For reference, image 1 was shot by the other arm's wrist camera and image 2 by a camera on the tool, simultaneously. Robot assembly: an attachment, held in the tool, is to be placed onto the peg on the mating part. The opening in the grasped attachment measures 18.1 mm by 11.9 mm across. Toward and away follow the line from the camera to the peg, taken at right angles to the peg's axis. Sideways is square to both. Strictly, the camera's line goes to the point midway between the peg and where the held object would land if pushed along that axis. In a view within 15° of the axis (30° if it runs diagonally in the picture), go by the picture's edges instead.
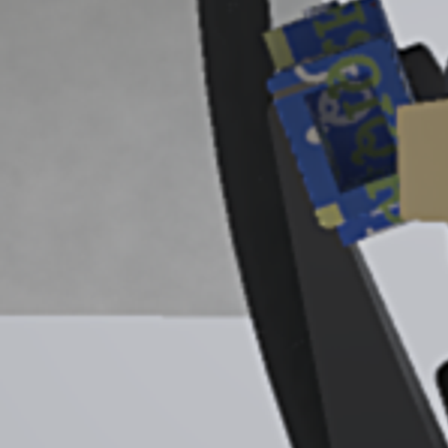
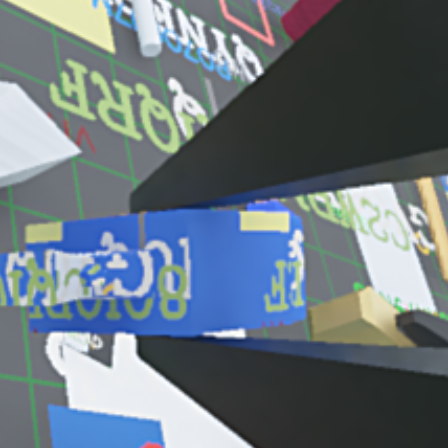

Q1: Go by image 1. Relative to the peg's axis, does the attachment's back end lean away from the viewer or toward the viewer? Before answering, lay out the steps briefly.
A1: Leading end at (354, 133)
50 mm back along its center line: (365, 100)
If it were straight, that would be at (264, 142)
The difference has a component of 95.6 px away from the viewer
At about 4.56 px/mm, that's 95.6 / 4.56 = 21.0 mm
Its back end leans asin(21.0 / 50) = 25° that way, so its leading end points toward the viewer
Answer: away
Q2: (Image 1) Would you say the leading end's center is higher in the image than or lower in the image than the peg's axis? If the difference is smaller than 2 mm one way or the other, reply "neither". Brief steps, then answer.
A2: Leading end at (354, 133), peg at (425, 162)
Gap along the axis ≈ 28.1 mm
Pushed straight on, it lands at (422, 126)
Its miss has a component of 36.2 px toward the top of the picture
Scale that way ≈ 6.63 px/mm
Offset = 36.2 / 6.63 = 5.5 mm
Answer: higher
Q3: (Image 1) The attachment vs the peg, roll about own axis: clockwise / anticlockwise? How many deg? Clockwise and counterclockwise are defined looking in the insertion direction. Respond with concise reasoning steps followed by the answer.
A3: Across its leading end, its midline runs from (294, 154) to (414, 111)
Matched to the peg, that would run from (290, 133) to (417, 133)
So it's rolled about 20° clockwise
Answer: clockwise, 20 deg
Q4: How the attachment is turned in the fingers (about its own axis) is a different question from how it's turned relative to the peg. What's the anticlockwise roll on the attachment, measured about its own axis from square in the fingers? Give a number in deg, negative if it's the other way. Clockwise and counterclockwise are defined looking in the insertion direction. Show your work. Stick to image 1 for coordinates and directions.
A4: Across its leading end, its midline runs from (294, 154) to (414, 111)
Square in the fingers, that would run from (294, 154) to (414, 111)
So it's rolled about 0°
Answer: 0
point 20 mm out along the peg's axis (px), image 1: (374, 164)
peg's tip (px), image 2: (336, 313)
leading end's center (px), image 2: (250, 269)
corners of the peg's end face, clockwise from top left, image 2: (310, 310), (358, 292), (362, 317), (313, 334)
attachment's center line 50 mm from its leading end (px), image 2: (78, 276)
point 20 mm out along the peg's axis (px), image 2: (291, 278)
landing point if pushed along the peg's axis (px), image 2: (315, 320)
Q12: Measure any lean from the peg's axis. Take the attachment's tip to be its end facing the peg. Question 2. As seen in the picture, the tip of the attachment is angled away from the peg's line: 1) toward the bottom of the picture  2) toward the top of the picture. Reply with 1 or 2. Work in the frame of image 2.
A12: 2
